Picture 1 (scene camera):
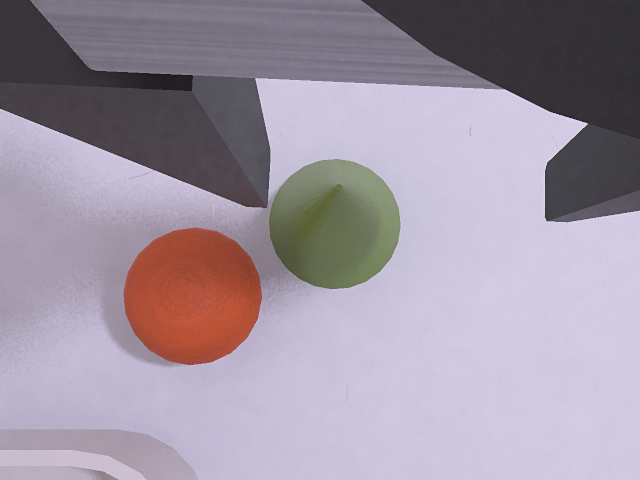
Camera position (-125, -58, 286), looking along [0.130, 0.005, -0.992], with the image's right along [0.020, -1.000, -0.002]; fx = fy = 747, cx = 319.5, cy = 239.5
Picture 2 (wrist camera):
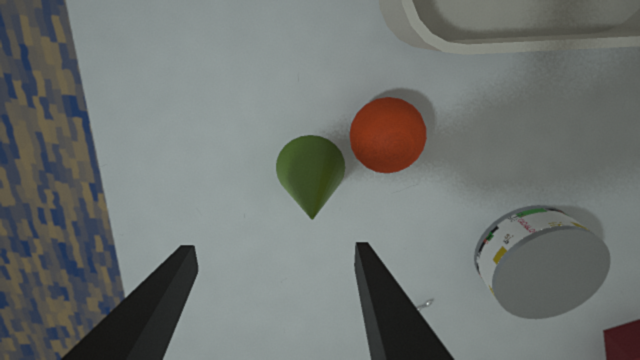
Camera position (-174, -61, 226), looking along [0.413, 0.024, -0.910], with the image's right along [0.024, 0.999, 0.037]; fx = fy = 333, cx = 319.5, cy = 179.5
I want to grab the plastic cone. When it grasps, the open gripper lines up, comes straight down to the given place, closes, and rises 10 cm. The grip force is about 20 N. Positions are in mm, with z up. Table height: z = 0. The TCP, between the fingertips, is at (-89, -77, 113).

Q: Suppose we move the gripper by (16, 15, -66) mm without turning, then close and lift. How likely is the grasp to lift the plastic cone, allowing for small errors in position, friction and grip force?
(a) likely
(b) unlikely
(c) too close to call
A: c
